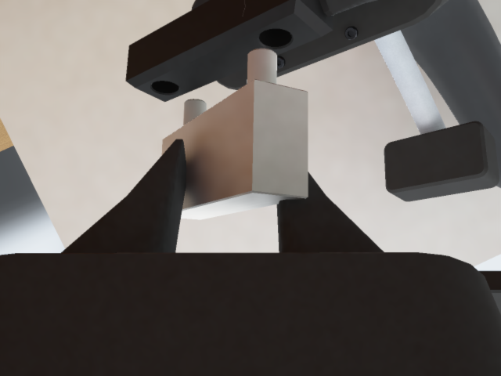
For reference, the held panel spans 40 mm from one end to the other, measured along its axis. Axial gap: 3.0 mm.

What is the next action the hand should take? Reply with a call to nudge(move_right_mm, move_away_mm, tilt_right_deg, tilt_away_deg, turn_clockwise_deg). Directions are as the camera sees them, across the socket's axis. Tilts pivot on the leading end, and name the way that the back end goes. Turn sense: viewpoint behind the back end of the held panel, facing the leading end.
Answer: nudge(-3.1, -3.5, 0, -7, 21)
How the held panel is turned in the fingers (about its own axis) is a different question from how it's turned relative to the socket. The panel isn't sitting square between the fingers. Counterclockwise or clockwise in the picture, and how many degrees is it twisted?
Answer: Clockwise, 30°
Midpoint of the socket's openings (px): x=215, y=65
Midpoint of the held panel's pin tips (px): x=224, y=81
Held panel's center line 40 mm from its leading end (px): x=220, y=208
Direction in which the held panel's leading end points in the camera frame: [0.02, -0.99, 0.15]
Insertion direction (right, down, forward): [0.02, -0.96, 0.28]
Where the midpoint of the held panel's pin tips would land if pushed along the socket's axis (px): x=224, y=72
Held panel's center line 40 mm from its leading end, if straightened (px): x=220, y=205
